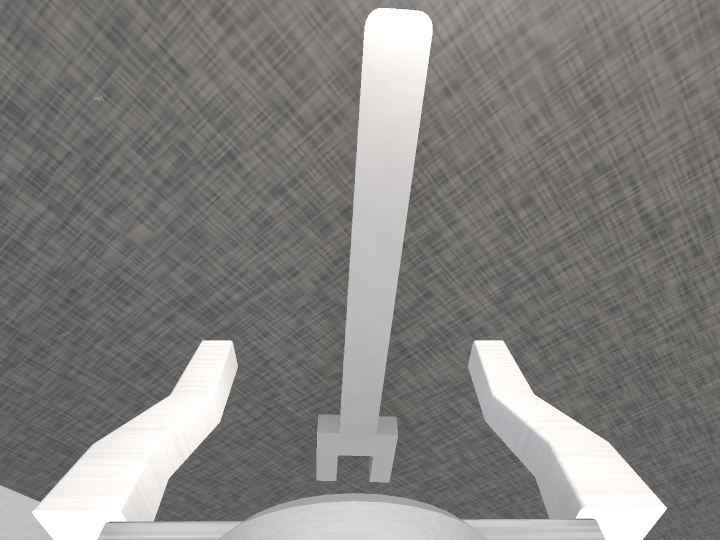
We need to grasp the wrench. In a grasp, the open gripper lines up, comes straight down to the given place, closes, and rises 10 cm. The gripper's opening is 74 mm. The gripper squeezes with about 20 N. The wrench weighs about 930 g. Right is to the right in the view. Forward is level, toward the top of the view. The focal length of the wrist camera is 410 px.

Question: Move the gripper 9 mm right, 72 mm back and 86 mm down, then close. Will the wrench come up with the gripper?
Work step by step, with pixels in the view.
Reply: Open fingertips: (306, 340) and (433, 340)
Their height above the table: 5 mm
Way in: clear.
The fingers overlap it by 10 mm from their tips.
Width at the pads: 24 mm
Once gripped, the pads press on it head-on.
Weight: about 930 g
Center of mass: (366, 339), 3 mm horizontally from the middle of where it's gripped
The pads can hold that.
Answer: Yes

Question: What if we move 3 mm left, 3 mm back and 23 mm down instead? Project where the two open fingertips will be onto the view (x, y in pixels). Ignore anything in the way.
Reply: (243, 315) and (445, 315)

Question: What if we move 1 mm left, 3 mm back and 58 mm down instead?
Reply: (266, 265) and (435, 265)
